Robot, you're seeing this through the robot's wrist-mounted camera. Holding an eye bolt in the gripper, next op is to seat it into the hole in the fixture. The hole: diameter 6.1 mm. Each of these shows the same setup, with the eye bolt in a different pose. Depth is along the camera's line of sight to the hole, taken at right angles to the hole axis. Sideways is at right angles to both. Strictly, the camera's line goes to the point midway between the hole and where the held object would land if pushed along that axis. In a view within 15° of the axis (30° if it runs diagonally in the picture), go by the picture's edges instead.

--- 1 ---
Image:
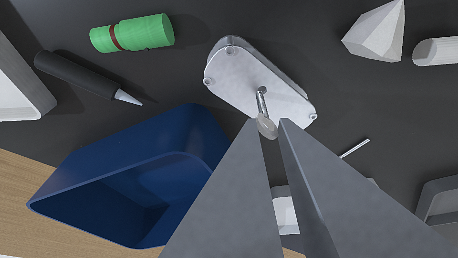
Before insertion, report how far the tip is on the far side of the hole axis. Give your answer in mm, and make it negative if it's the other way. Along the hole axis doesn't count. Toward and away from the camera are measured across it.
1.4

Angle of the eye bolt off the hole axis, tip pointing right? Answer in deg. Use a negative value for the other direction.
0

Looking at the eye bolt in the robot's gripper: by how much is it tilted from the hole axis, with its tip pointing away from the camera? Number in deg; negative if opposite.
0

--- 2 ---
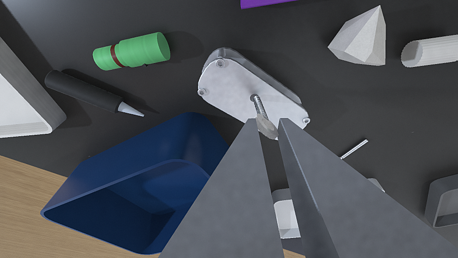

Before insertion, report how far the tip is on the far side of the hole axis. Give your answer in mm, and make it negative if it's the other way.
-0.6

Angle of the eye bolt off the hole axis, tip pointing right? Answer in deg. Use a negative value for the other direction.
-3

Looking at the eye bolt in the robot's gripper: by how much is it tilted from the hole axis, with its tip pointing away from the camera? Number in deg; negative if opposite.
5

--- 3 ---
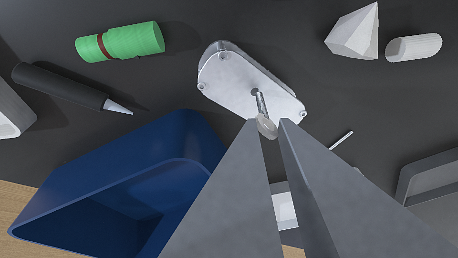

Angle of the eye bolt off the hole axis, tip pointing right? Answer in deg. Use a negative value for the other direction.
6

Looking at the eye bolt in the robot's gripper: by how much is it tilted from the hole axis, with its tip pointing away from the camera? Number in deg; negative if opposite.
3

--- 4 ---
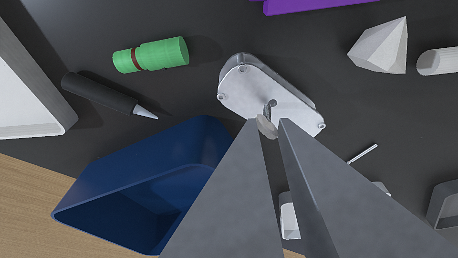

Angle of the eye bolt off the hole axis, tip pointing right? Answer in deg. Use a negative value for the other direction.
5

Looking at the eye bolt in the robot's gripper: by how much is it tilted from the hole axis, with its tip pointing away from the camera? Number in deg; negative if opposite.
18

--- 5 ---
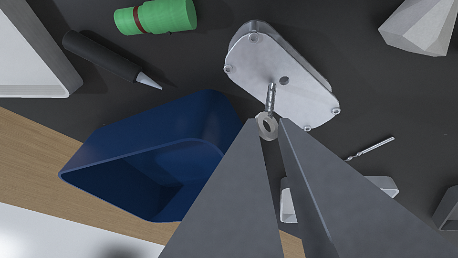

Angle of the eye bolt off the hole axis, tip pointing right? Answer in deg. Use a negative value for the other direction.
9

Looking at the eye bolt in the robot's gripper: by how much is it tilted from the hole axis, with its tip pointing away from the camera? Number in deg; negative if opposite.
-5

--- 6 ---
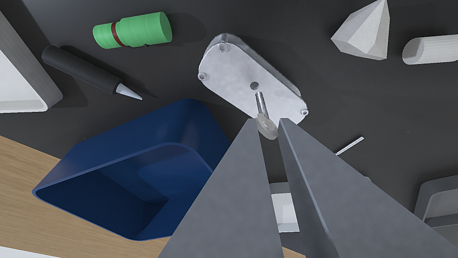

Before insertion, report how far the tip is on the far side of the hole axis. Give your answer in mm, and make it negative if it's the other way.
2.7

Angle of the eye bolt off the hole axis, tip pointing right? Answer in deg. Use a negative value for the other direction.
-2

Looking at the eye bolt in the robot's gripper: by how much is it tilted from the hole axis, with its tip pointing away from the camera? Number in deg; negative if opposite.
0

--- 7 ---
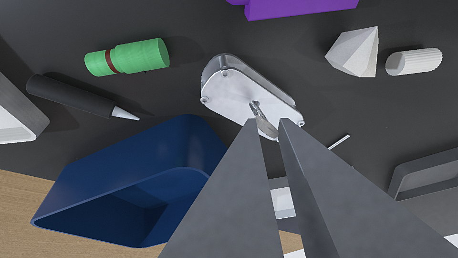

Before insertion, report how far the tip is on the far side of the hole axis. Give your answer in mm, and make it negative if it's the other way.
-4.3

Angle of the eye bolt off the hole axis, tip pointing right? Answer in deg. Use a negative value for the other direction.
-6

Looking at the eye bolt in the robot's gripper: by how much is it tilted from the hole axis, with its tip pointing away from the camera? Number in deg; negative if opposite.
16

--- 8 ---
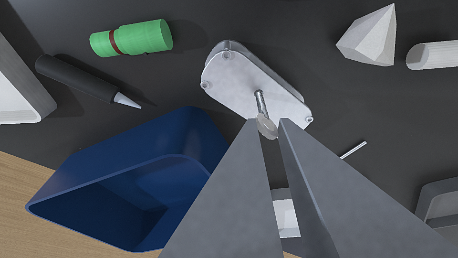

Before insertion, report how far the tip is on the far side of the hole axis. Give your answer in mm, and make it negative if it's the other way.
0.0

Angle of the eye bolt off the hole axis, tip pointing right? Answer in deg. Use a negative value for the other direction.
0

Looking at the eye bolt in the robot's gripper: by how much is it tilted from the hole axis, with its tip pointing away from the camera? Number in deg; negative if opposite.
0
